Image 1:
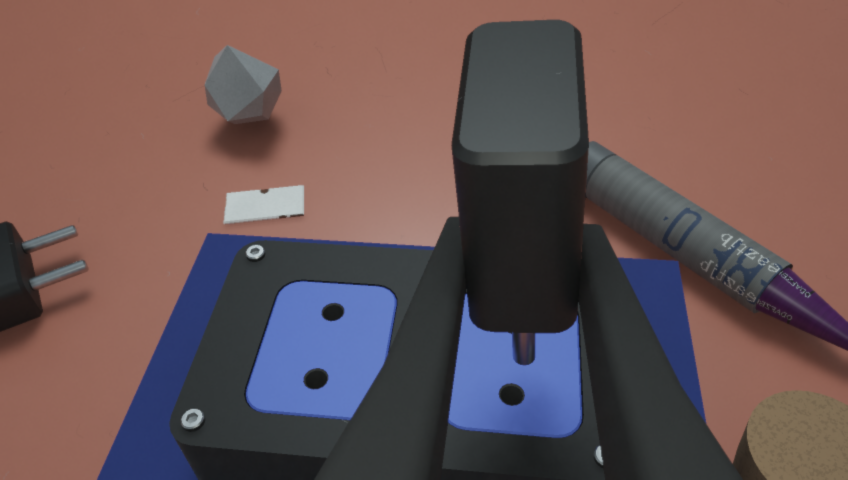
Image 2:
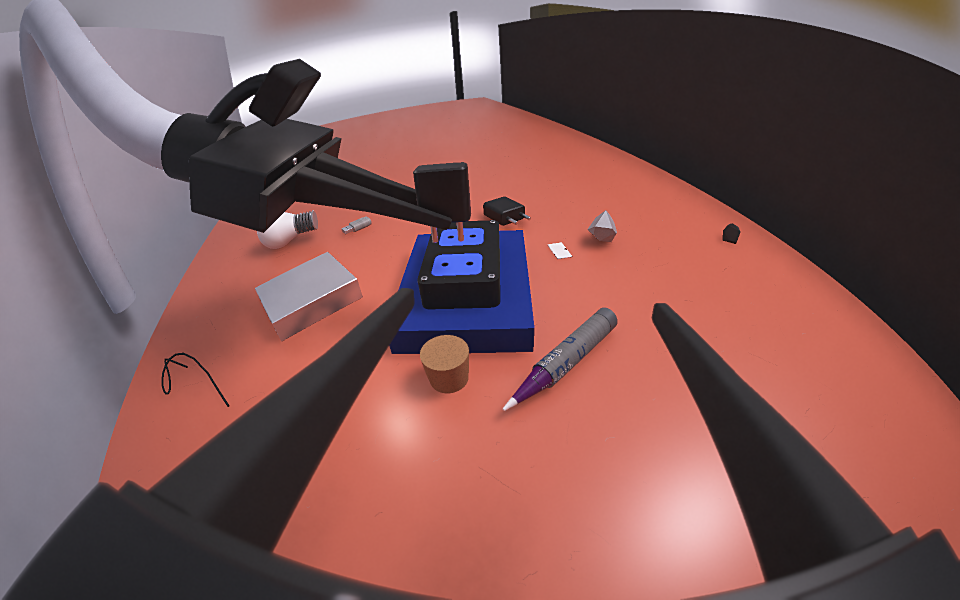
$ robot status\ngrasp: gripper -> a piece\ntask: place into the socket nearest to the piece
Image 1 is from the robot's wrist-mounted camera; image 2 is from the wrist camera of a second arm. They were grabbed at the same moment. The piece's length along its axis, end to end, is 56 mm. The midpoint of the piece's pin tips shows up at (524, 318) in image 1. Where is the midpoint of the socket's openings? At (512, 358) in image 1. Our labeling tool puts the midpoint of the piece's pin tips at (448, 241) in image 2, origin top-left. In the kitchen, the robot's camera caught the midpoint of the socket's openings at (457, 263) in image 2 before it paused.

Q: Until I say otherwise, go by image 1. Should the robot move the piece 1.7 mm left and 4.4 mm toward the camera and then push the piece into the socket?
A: Not yet. That move goes the wrong way. Swing the piece's back end 4° right, pivoting on its bottom. Shift the piece 1.7 mm left and 4.4 mm away from the camera. Then slide it straight in.
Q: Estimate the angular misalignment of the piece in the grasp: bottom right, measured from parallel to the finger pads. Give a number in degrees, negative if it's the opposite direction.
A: 4
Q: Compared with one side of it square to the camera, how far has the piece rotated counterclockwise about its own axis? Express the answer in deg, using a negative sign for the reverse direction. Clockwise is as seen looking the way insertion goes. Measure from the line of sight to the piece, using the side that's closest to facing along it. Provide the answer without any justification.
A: -2
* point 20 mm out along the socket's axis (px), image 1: (518, 302)
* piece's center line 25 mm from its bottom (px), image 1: (523, 230)
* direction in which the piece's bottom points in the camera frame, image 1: [0.11, 0.70, 0.71]
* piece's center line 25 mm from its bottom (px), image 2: (444, 209)
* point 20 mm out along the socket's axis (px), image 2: (454, 240)
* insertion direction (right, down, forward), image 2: [0.06, 0.78, 0.63]
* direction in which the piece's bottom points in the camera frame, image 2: [0.06, 0.82, 0.57]
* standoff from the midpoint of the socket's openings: 20.7 mm
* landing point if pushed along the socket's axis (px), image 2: (451, 265)
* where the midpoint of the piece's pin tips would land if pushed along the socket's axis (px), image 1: (518, 375)
